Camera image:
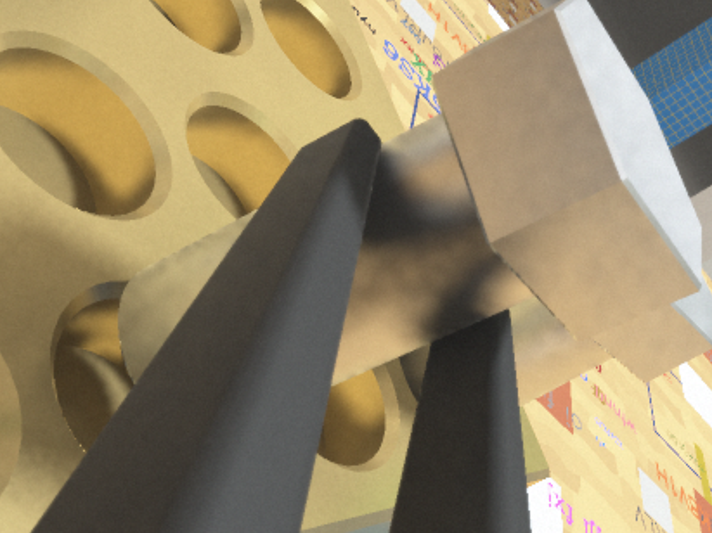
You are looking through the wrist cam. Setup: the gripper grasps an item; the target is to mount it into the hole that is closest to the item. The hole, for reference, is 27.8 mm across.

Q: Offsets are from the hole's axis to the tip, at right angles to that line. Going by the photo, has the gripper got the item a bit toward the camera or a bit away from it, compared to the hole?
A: A bit away from the camera, 2 mm.
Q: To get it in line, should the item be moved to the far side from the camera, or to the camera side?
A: To the camera side, 2 mm.
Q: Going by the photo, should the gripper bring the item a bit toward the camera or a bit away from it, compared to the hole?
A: A bit toward the camera, 2 mm.
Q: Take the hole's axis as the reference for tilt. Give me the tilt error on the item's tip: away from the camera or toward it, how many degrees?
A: Toward the camera, 2°
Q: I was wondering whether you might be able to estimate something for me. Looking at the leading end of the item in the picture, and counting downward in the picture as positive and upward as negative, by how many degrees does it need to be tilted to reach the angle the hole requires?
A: +6°
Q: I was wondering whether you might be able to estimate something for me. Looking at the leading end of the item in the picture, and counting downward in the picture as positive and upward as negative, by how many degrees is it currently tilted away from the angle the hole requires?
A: -6°
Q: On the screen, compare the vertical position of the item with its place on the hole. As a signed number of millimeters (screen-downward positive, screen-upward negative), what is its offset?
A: -2 mm
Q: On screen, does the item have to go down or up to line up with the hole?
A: Down
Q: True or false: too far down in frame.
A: False
